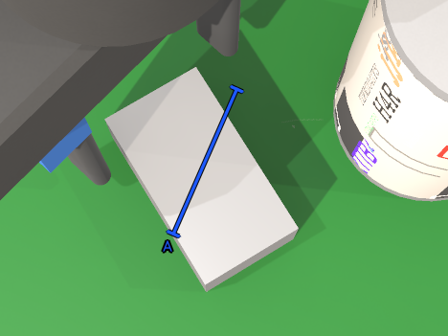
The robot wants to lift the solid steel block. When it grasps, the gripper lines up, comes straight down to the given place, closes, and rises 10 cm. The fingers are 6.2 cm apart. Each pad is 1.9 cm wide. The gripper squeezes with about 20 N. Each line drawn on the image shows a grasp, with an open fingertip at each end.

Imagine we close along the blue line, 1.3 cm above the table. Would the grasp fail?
Yes
